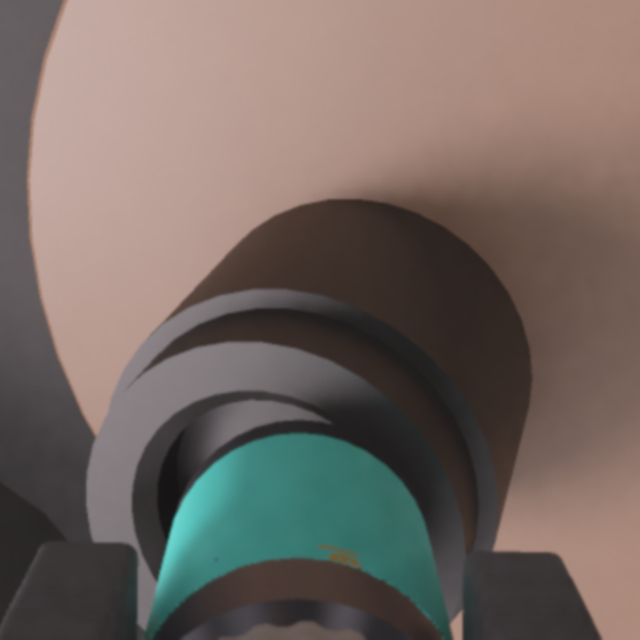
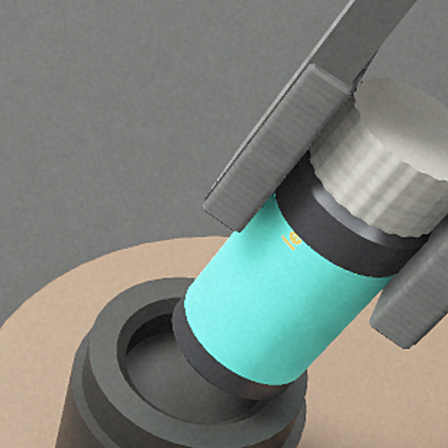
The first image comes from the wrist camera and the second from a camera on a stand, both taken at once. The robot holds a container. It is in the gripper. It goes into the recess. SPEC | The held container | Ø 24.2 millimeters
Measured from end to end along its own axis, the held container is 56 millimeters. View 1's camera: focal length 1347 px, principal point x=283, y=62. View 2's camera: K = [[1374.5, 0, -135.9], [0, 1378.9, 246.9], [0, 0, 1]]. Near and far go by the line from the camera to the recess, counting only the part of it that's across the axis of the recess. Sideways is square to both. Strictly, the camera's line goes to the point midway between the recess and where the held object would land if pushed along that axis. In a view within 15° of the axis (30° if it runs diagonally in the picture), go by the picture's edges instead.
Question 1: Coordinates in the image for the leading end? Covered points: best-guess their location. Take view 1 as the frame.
x=299, y=537

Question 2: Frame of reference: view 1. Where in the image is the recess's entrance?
x=268, y=527

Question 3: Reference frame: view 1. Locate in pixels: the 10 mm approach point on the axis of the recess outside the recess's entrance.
x=236, y=584

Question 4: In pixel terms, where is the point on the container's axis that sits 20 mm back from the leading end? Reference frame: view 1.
x=298, y=629

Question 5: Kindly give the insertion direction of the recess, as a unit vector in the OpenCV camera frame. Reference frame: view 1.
[0.28, -0.21, 0.94]

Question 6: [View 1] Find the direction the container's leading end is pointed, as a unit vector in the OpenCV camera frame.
[0.01, -0.02, 1.00]

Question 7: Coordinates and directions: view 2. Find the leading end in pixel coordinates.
x=226, y=351

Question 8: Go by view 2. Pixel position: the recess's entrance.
x=197, y=358

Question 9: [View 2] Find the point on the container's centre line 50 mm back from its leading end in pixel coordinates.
x=394, y=158

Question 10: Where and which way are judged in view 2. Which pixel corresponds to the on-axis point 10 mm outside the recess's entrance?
x=208, y=323

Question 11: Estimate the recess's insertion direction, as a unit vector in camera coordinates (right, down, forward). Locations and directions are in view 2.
[-0.02, 0.68, 0.74]

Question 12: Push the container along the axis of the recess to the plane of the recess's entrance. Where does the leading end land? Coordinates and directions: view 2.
x=222, y=362

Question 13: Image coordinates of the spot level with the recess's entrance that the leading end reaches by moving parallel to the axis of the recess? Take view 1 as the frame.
x=308, y=519

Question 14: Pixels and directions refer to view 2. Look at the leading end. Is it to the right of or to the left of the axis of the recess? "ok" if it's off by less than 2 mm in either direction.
right

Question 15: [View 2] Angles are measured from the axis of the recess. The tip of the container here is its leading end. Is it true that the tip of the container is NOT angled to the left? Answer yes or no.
no

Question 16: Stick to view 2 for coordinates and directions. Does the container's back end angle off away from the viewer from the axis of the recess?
yes

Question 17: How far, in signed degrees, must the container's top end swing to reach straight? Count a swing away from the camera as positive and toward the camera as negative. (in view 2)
-9°

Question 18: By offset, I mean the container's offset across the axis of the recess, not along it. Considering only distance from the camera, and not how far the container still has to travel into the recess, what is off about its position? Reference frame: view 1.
It is too close to the camera

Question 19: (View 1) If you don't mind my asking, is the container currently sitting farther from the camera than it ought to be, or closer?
closer

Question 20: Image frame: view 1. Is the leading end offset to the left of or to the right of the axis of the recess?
right

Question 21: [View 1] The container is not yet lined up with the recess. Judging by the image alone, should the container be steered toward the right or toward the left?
Toward the left
